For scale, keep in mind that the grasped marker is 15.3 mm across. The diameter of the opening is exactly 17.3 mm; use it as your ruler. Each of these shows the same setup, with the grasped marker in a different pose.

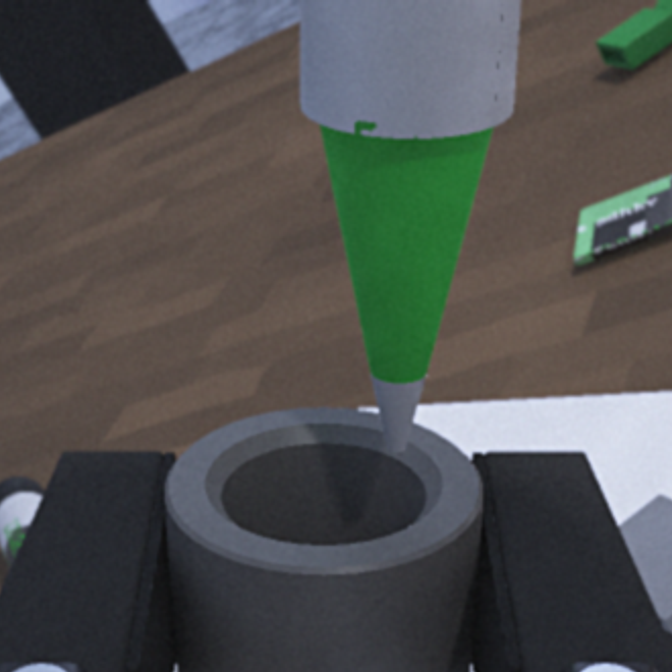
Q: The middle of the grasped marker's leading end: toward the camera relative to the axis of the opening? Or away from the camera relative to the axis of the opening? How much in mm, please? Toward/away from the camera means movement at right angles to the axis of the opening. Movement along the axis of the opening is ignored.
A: 0 mm

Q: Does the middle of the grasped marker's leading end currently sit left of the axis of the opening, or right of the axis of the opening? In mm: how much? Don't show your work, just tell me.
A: Right, 6 mm

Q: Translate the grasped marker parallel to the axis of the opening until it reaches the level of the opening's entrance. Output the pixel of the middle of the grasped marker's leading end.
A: (395,478)

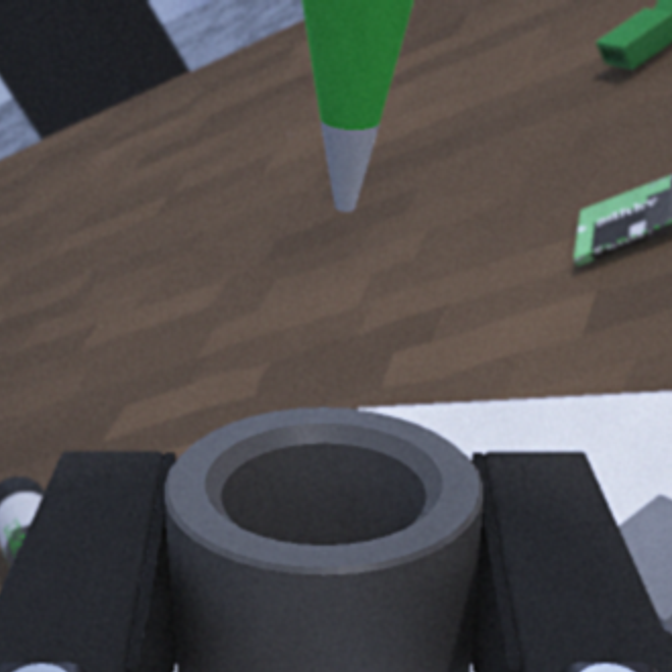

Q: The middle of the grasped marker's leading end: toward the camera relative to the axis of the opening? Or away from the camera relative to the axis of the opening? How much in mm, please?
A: Away, 6 mm

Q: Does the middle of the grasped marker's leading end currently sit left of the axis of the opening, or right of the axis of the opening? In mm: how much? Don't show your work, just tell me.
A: Right, 2 mm

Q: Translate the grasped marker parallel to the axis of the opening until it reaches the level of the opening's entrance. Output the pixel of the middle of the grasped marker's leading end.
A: (343,444)

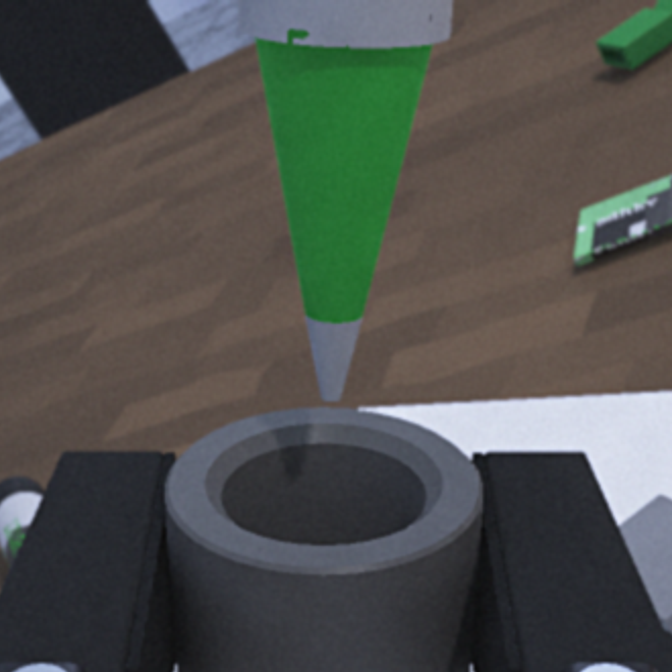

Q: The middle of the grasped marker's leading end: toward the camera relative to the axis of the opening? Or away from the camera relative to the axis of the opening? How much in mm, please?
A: 0 mm

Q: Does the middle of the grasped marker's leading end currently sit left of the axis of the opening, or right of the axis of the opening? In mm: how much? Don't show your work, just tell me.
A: Right, 1 mm

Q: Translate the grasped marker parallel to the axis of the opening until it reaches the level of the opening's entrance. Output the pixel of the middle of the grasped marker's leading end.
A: (330,479)

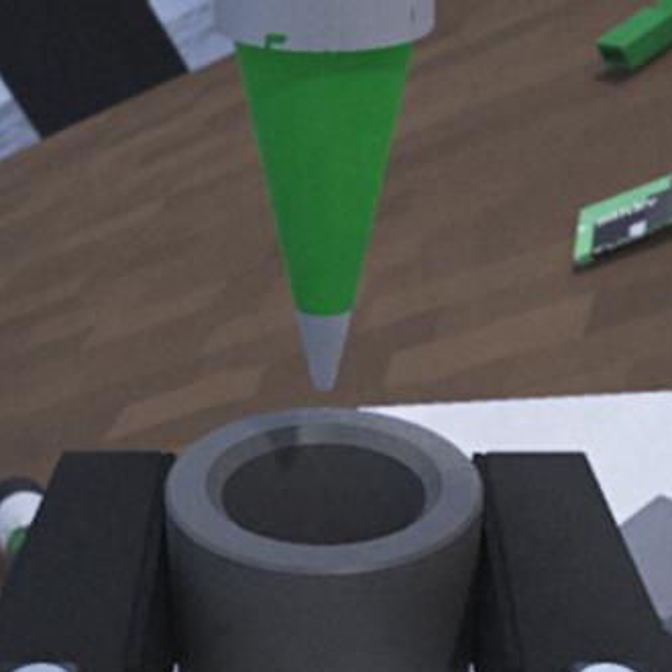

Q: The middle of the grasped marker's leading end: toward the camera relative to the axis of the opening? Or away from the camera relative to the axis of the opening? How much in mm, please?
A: 0 mm

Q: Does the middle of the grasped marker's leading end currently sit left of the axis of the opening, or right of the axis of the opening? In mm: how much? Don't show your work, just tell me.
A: 0 mm

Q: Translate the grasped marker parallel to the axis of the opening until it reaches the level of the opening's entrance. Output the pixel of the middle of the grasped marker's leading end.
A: (323,480)
